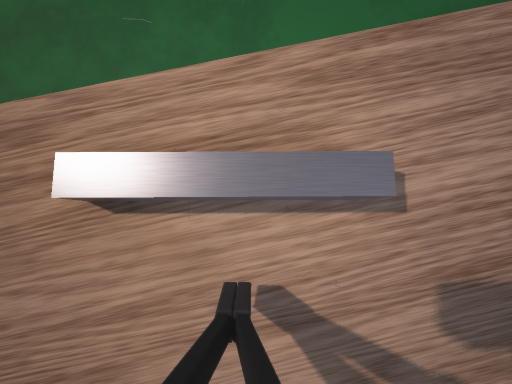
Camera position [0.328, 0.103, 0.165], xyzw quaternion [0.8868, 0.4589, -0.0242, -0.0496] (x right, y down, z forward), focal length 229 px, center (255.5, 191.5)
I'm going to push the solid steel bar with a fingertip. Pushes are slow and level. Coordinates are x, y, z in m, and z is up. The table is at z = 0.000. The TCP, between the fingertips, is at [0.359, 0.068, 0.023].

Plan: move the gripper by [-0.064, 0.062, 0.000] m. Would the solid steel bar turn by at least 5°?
Yes

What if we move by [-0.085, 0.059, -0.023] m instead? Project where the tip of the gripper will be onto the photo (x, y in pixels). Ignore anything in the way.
[239, 139]

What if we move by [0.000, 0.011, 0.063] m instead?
[249, 341]

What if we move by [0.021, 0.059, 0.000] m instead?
[338, 265]
